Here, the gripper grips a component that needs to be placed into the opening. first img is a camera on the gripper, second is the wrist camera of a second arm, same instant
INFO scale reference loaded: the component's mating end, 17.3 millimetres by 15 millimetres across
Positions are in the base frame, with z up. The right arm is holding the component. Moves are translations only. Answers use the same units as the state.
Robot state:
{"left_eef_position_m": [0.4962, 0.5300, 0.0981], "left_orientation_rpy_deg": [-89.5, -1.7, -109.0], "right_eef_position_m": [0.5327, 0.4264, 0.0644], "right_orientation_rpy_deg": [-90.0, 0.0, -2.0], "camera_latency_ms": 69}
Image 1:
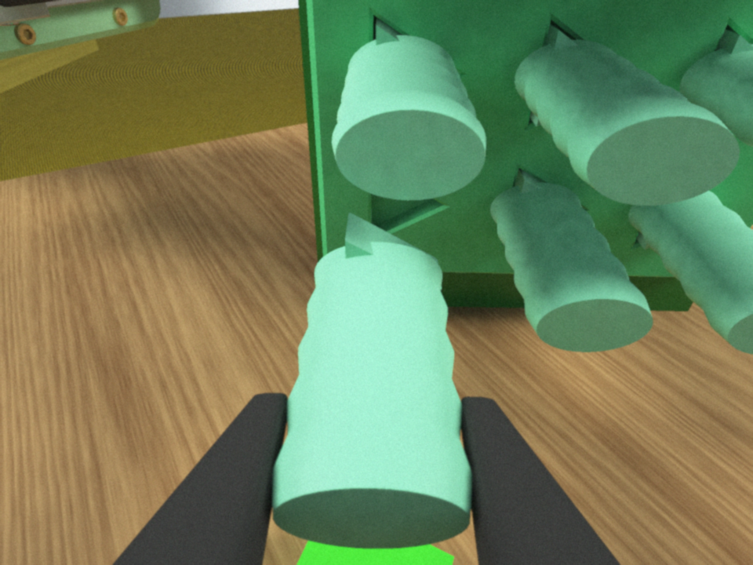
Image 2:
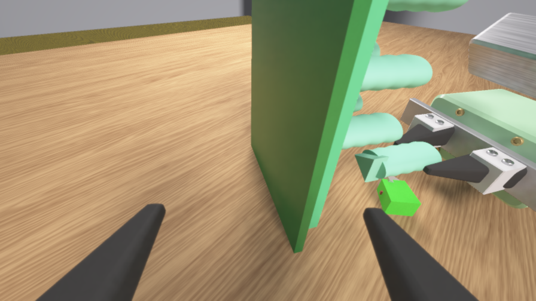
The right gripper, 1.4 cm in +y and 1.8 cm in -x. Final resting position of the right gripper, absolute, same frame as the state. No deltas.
[0.5147, 0.4404, 0.0644]
